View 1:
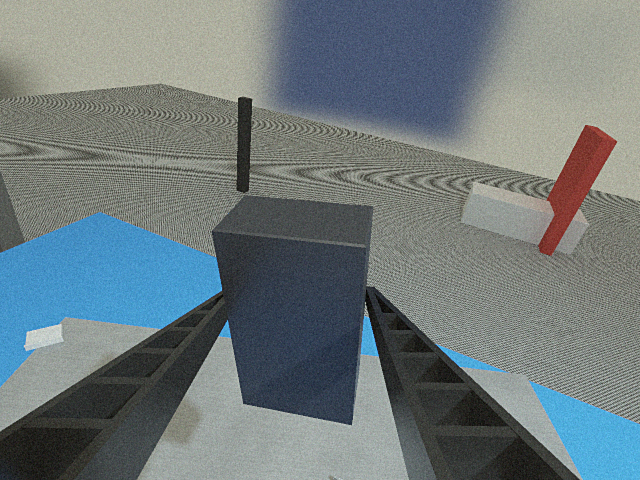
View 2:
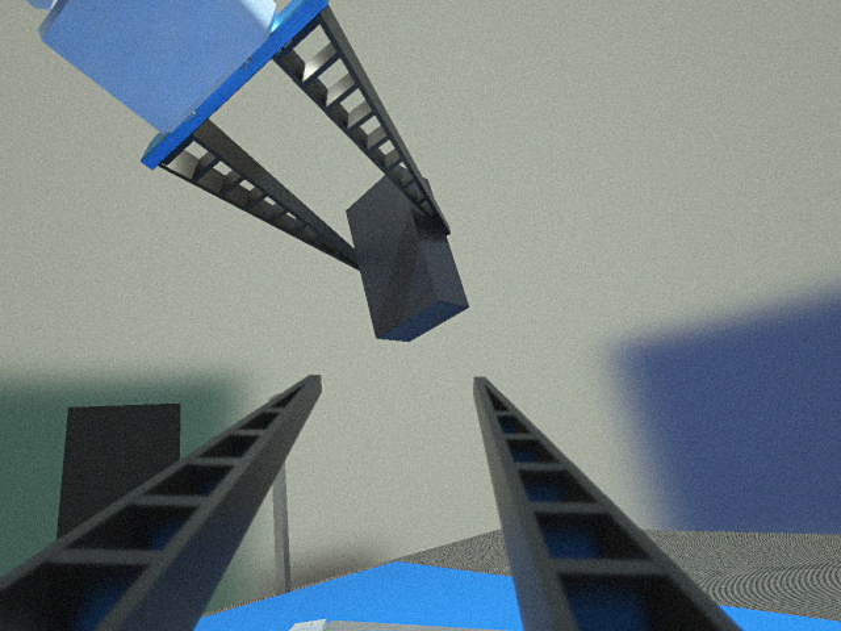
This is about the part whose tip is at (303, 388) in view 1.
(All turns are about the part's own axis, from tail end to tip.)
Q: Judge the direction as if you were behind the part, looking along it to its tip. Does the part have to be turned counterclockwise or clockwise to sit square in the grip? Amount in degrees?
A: 11 degrees counterclockwise
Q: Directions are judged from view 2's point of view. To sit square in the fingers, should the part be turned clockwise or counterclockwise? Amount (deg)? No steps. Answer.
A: 11 degrees clockwise
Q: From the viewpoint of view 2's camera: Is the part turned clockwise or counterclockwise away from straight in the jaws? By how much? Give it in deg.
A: 11 degrees counterclockwise
